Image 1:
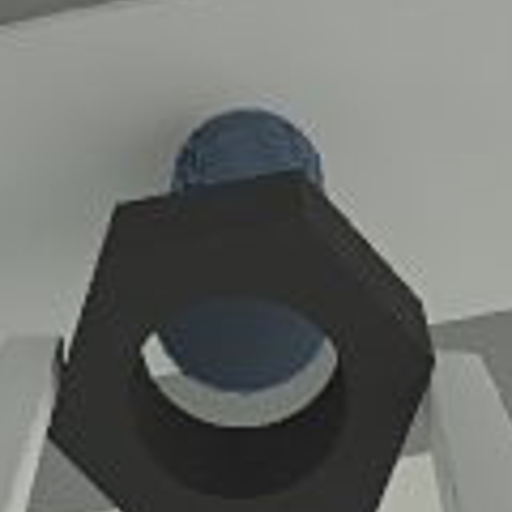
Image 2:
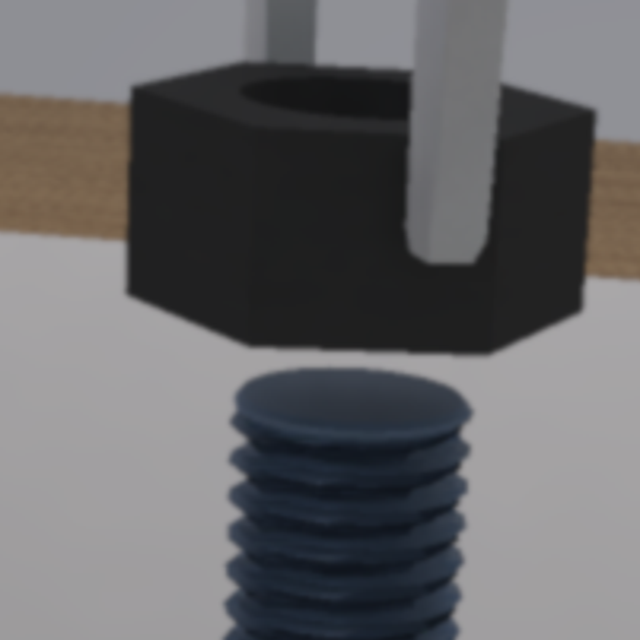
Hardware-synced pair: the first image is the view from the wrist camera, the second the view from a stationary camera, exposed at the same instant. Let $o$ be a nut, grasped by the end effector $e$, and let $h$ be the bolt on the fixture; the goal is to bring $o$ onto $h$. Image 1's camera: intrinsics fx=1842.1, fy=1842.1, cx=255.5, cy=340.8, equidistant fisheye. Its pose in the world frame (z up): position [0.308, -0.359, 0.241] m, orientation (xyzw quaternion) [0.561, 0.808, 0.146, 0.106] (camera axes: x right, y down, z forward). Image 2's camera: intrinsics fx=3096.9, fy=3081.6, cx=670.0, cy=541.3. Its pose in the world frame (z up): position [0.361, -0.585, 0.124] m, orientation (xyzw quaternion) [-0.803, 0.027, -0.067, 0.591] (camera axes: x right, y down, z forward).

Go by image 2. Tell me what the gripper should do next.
It's lined up and straight, so slide it straight on.
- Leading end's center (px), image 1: [240, 335]
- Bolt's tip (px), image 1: [242, 310]
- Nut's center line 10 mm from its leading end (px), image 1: [239, 371]
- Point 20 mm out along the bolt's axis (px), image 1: [239, 382]
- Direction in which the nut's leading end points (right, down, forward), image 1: [0.01, -0.36, 0.93]
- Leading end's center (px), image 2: [356, 305]
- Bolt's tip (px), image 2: [353, 394]
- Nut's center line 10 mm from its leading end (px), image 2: [362, 184]
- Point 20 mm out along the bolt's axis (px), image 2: [364, 152]
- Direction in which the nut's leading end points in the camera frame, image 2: [-0.08, 0.95, 0.29]
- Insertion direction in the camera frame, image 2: [-0.08, 0.95, 0.29]
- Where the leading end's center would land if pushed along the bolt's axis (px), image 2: [352, 394]
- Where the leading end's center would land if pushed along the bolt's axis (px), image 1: [241, 309]
